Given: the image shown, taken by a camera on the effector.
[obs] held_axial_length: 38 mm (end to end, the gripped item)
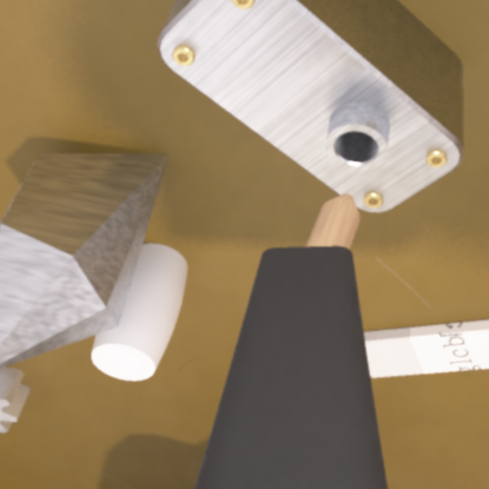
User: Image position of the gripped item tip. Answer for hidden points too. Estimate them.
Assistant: (347, 197)
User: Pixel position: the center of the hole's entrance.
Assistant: (356, 148)
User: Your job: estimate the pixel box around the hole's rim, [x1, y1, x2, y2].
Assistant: [335, 132, 377, 164]
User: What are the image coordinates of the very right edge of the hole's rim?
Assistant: (377, 151)
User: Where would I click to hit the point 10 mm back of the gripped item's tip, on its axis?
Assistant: (330, 240)
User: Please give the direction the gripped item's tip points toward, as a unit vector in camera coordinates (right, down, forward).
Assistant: [0.26, -0.66, 0.71]
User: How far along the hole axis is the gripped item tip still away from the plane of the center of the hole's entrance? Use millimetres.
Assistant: 13.5 mm
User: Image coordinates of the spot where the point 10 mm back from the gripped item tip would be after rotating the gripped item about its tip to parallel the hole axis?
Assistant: (340, 241)
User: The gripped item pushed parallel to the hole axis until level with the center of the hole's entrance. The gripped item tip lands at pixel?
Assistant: (354, 145)
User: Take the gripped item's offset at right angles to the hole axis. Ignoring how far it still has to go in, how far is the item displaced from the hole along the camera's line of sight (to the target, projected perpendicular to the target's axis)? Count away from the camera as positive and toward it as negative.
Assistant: -0.6 mm
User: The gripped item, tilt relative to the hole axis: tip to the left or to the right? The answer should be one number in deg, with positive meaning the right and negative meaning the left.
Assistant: +9
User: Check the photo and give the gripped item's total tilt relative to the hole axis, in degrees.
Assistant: 9
